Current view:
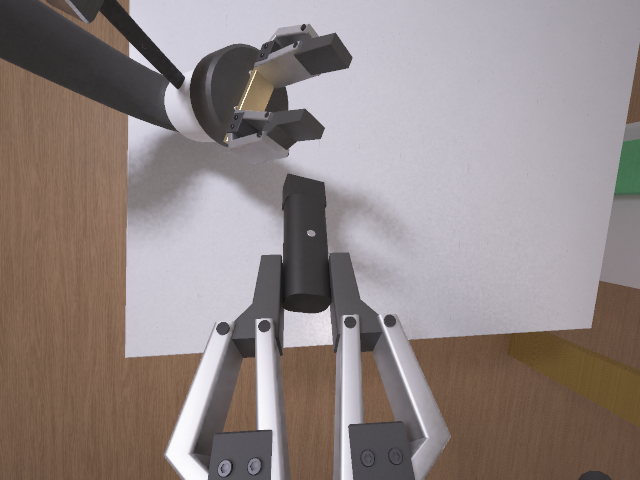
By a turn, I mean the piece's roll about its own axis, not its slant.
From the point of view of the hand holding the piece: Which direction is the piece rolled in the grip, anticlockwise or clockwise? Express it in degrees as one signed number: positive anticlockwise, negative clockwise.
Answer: -19
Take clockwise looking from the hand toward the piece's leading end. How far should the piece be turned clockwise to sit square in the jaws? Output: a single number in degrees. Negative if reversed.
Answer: -19
